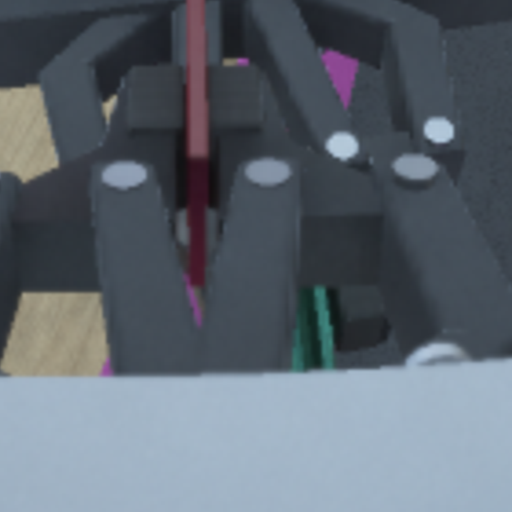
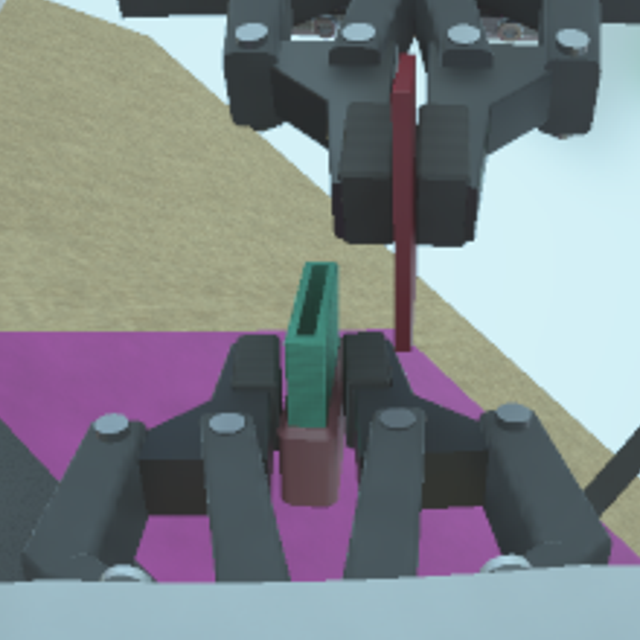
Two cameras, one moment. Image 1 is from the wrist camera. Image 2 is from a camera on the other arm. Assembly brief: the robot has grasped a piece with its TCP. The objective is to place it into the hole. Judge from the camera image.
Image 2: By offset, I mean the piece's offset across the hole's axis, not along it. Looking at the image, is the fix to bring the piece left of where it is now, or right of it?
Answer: The fix is to bring it left.
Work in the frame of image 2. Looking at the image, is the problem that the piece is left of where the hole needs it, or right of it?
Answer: It's right of it.
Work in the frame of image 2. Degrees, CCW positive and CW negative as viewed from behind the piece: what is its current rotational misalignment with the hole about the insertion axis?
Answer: -2°
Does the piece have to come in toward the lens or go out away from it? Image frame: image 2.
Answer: out
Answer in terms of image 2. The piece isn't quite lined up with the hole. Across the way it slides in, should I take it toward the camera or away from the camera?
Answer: away
